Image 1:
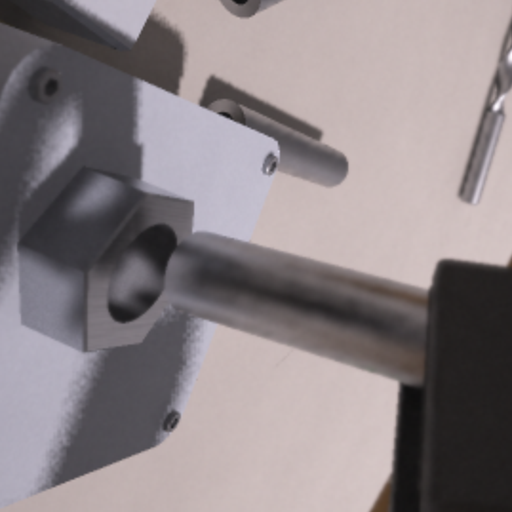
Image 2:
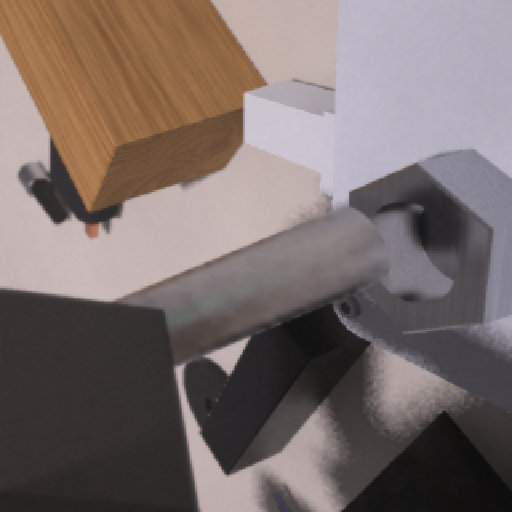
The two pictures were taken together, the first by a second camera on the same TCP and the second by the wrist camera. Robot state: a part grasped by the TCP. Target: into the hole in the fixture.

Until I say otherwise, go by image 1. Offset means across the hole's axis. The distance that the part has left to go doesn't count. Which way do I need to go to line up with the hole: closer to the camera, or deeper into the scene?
Closer to the camera.

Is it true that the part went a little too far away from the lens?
Yes

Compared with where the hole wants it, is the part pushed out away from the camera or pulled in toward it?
Pushed out

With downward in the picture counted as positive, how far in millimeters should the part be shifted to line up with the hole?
+3.1 mm

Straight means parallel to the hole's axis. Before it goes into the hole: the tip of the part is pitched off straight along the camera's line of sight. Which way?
Away from the lens

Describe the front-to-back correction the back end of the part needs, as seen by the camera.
Leaning away from the camera

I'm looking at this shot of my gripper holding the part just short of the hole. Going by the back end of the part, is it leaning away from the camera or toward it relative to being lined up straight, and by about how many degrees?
Toward the camera, 13°

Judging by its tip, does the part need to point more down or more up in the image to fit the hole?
up

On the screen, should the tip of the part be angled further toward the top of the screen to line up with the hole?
Yes

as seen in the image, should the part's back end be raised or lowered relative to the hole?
it should be lowered.
